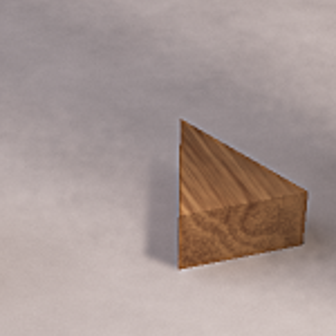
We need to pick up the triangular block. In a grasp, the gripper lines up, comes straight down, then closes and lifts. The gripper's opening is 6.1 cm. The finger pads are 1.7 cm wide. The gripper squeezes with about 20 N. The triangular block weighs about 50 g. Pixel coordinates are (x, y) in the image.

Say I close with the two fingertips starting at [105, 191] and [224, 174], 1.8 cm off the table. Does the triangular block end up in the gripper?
No
